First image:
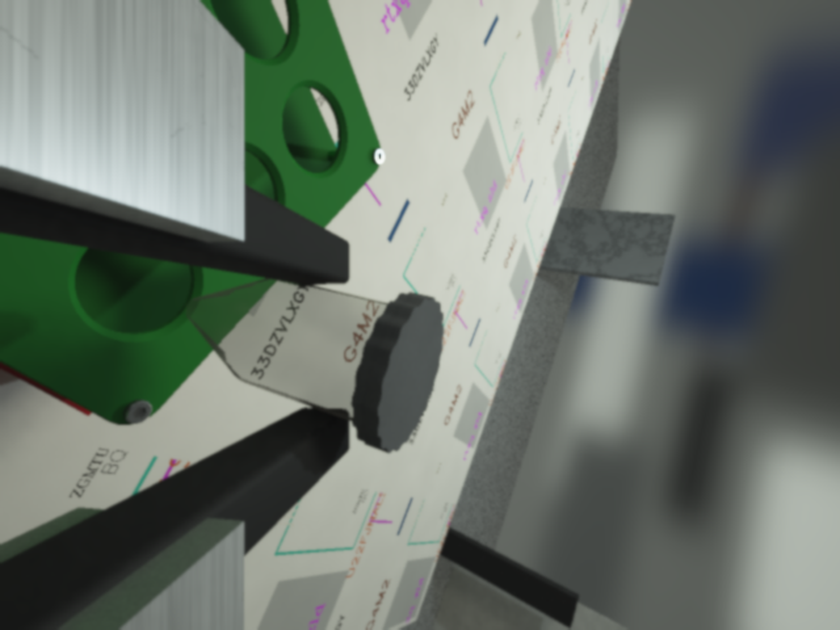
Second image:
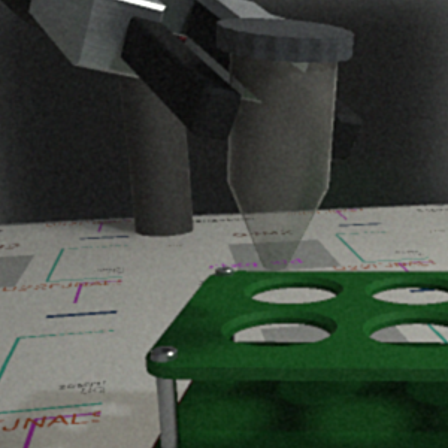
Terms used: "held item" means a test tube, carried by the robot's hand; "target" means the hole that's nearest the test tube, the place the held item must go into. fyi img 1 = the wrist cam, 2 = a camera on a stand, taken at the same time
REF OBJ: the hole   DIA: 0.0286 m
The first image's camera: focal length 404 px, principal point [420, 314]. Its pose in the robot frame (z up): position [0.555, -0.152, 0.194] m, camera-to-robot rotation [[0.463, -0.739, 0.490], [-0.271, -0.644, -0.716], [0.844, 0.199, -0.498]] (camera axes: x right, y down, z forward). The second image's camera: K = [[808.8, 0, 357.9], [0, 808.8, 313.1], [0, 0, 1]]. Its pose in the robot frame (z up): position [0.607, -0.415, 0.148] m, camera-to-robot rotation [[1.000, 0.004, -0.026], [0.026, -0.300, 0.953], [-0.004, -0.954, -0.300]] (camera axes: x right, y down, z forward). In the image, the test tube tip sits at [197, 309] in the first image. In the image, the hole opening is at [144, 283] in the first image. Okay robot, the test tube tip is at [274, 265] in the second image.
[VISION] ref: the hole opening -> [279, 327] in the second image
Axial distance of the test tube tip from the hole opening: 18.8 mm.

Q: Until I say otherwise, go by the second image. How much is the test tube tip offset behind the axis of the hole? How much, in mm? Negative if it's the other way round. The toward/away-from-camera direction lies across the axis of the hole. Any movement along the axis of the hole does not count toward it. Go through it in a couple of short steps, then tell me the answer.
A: The second image: tip at [274, 265], hole at [279, 327]
The first image: tip at [197, 309], hole at [144, 283]
Let g be the gap along the axis, d the offset away from the second image's camera, and s the offset to the right in the second image
s ≈ -0.8 mm
In the second image it looks 16.3 mm out along the axis: 0.95 g + 0.31 d = 16.3
In the first image it looks 12.3 mm out along the axis: 0.44 g - 0.85 d + 0.28 s = 12.3
Solving: g = 18.8 mm, d = -5.0 mm
Answer: -5.0

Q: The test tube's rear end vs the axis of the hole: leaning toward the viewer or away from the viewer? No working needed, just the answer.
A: toward

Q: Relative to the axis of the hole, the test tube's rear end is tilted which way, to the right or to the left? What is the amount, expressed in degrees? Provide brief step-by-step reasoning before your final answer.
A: Tip at [274, 265]
50 mm back along its center line: [283, 71]
If it were straight, that would be at [267, 67]
The difference has a component of 15.7 px to the right
At about 4.17 px/mm, that's 15.7 / 4.17 = 3.8 mm
Its rear end leans asin(3.8 / 50) = 4° that way, so its tip points to the left
Answer: right, 4 degrees
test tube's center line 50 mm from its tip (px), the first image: [372, 361]
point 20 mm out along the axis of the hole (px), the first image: [186, 296]
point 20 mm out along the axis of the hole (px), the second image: [277, 256]
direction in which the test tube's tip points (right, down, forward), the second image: [-0.09, 0.89, 0.44]
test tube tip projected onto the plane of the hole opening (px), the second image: [277, 333]
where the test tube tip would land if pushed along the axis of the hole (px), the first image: [158, 296]
